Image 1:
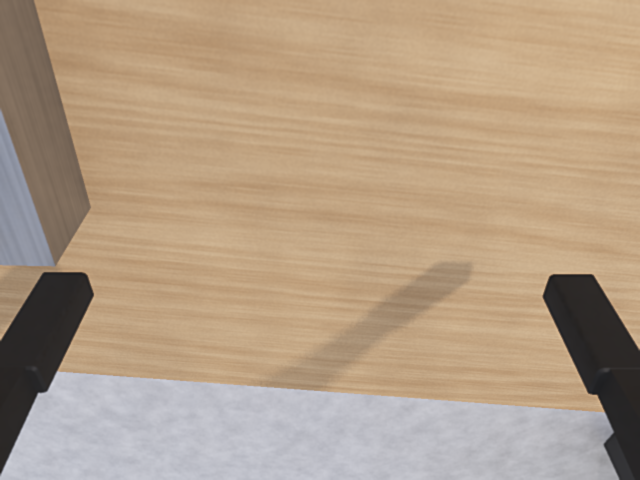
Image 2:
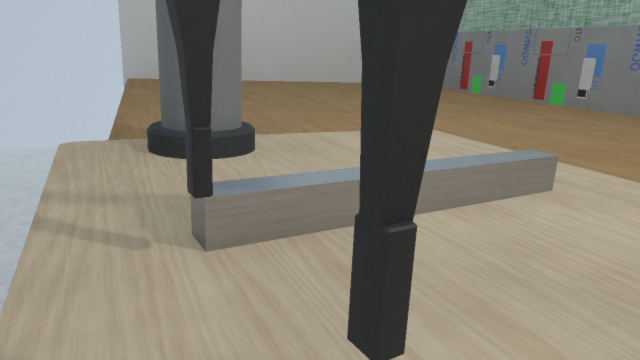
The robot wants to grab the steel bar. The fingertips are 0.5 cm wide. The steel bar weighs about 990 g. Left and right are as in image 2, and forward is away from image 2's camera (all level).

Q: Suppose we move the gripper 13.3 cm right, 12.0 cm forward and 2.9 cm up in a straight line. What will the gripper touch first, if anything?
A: Nothing
